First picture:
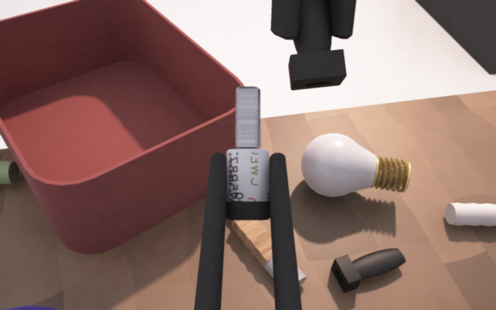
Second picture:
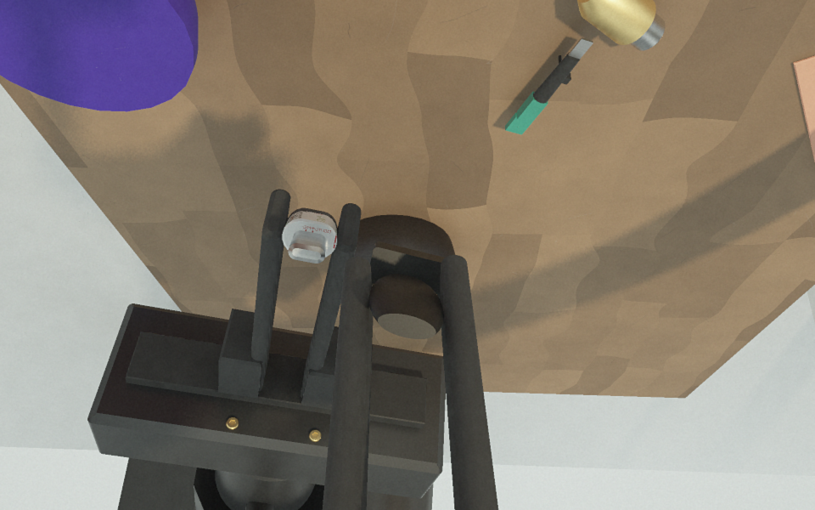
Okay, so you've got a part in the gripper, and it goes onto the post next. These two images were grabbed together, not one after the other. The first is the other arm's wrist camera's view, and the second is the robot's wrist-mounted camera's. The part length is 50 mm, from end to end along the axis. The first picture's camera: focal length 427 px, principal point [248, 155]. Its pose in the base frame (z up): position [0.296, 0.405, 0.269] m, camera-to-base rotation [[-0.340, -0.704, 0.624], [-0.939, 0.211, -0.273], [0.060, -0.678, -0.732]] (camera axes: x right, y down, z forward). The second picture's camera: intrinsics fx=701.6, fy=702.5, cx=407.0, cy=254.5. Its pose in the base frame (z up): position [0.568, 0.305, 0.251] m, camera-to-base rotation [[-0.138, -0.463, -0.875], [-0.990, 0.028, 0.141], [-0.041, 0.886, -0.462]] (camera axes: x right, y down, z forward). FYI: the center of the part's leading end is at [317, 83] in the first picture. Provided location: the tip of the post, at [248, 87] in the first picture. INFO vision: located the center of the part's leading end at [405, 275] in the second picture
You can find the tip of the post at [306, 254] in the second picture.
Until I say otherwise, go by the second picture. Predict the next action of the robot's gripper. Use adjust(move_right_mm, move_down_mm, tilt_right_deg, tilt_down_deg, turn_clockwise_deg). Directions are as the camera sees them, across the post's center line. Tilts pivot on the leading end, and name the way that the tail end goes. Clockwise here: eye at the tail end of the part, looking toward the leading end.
adjust(-25.5, -6.0, 6, 1, -2)
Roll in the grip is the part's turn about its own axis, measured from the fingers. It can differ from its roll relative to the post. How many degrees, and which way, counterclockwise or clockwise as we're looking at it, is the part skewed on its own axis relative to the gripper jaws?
15 degrees clockwise
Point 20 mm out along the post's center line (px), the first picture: [248, 35]
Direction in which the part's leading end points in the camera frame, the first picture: [0.10, 0.99, -0.09]
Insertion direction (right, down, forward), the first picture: [0.00, 1.00, -0.09]
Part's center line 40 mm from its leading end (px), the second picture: [406, 313]
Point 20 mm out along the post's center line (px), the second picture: [303, 270]
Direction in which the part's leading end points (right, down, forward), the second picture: [-0.01, -0.16, 0.99]
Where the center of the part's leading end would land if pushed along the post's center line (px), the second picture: [405, 275]
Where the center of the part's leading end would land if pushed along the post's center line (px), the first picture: [317, 86]
